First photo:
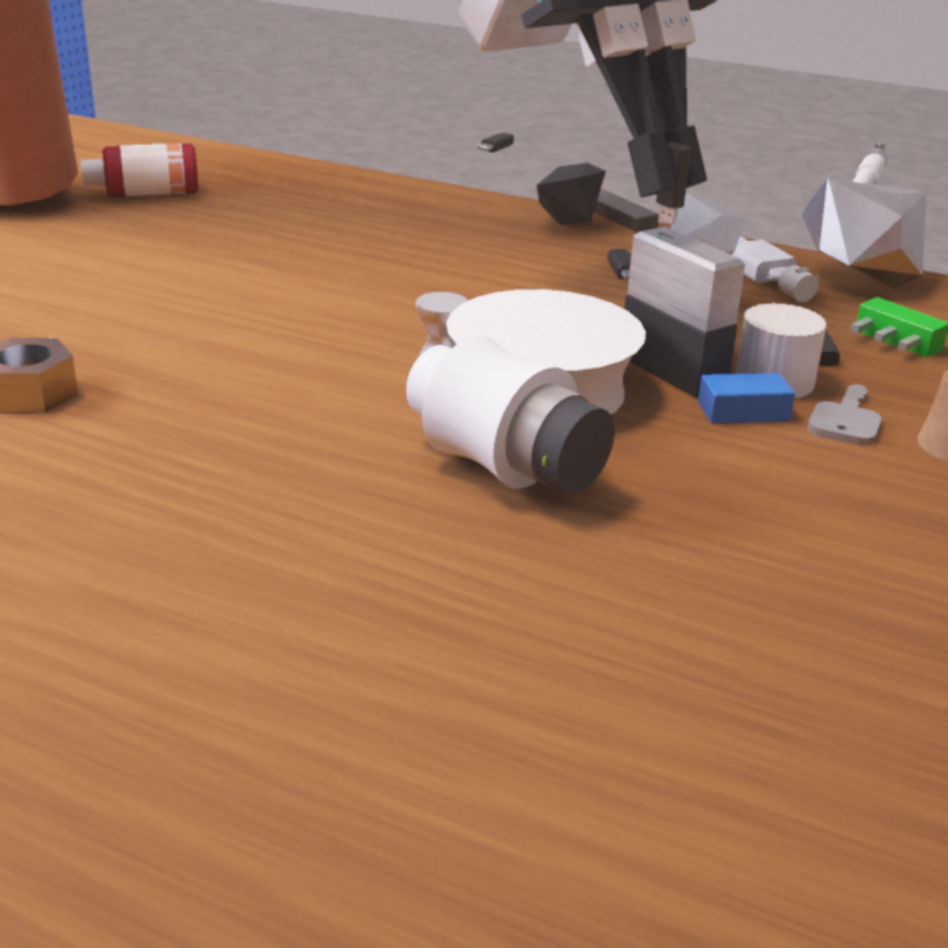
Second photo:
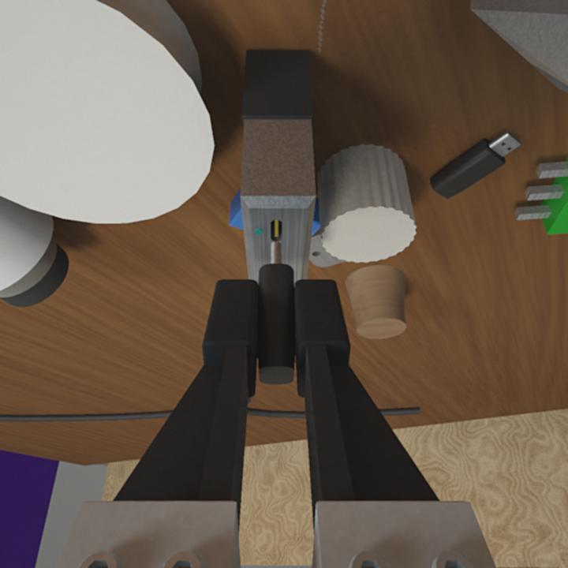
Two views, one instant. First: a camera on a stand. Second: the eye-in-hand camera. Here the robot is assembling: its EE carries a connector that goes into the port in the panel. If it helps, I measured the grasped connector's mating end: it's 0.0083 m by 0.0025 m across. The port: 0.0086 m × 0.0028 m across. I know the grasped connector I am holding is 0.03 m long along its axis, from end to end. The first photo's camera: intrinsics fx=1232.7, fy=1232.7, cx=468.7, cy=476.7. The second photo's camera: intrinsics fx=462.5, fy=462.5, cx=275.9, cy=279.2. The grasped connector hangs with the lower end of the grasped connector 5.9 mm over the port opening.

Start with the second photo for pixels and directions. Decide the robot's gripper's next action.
It's lined up and straight, so push it straight in.
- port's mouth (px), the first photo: (666, 235)
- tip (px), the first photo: (667, 221)
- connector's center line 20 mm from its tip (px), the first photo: (673, 172)
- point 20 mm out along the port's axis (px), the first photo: (671, 187)
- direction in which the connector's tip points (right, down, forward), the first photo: [-0.03, 0.86, 0.51]
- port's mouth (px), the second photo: (276, 230)
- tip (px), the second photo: (276, 251)
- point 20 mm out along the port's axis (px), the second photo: (276, 304)
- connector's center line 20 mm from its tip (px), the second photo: (276, 328)
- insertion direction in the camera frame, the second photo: [0.00, -0.86, 0.52]
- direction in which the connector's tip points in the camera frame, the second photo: [0.00, -0.86, 0.52]
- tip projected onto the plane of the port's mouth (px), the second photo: (276, 230)
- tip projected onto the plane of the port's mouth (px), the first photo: (666, 235)
